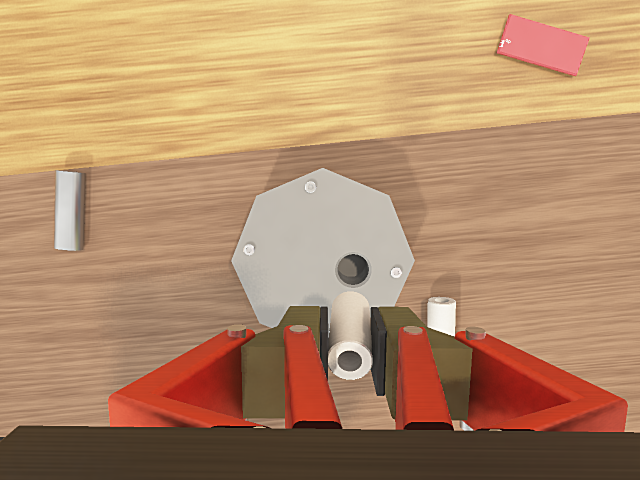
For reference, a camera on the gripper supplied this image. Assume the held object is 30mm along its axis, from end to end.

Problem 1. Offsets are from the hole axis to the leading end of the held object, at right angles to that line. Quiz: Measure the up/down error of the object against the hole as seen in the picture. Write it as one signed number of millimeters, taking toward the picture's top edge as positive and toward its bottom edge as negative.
-3.5 mm
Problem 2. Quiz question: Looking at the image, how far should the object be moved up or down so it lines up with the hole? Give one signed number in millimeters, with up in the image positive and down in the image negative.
+3.5 mm
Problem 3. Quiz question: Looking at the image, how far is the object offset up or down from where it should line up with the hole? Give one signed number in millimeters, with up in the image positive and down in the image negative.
-3.5 mm
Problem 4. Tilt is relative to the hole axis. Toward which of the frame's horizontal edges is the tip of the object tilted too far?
Toward the top edge
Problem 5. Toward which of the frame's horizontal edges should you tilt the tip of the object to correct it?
Toward the bottom edge
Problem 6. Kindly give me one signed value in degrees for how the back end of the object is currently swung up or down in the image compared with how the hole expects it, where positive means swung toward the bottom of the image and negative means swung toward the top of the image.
+11°
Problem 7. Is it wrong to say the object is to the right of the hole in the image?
Yes
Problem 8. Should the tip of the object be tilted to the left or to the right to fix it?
The tip should be tilted to the left.
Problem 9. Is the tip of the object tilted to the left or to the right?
The tip is tilted to the right.
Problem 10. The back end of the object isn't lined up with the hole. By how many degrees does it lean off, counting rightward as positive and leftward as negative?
-4°
